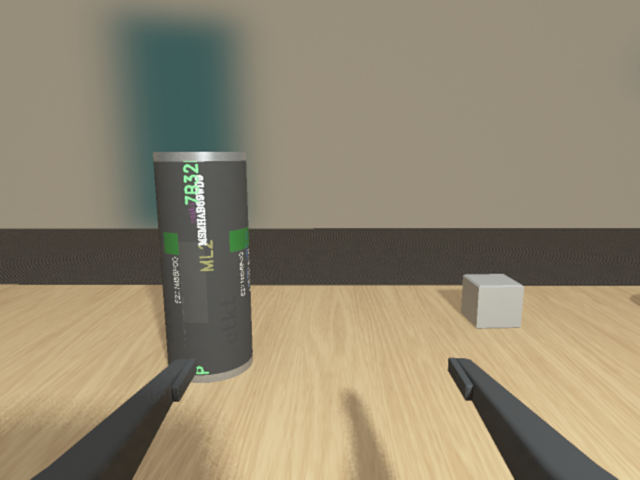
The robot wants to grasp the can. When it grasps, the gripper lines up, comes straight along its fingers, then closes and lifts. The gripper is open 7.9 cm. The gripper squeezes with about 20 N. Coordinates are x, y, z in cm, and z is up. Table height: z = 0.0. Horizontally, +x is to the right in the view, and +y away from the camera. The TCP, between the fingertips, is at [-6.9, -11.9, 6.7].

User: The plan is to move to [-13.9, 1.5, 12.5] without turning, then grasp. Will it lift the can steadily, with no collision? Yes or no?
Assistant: Yes

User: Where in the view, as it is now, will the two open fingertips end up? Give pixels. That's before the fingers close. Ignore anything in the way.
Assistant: [132, 169] and [268, 168]

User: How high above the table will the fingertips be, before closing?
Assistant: 12.5 cm
